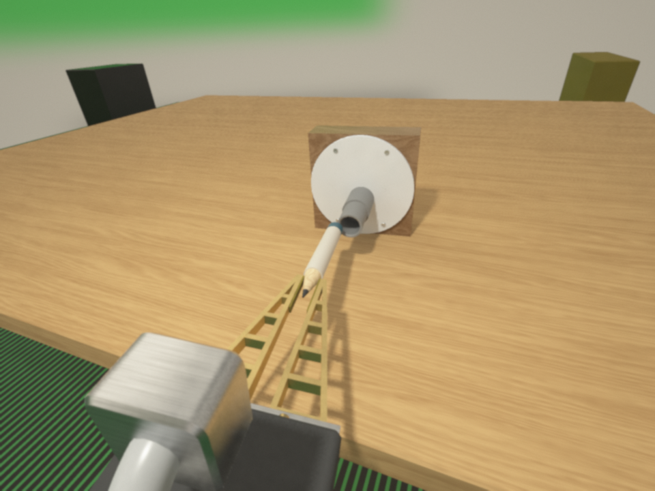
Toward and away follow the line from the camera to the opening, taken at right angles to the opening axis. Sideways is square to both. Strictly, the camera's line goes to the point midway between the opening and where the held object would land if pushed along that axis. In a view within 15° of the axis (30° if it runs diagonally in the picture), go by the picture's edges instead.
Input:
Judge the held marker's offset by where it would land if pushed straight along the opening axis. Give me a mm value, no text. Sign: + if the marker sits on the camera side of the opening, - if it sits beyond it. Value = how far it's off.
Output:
-5.4
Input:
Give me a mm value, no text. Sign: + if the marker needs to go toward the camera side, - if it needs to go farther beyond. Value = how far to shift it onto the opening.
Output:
5.4
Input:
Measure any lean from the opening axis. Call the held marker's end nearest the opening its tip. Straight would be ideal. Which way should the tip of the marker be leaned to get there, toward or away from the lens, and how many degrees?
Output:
Toward the lens, 7°
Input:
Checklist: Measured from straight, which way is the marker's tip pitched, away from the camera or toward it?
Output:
The tip is pitched 7° away from the camera.
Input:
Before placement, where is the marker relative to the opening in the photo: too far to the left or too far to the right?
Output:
It's too far to the left.
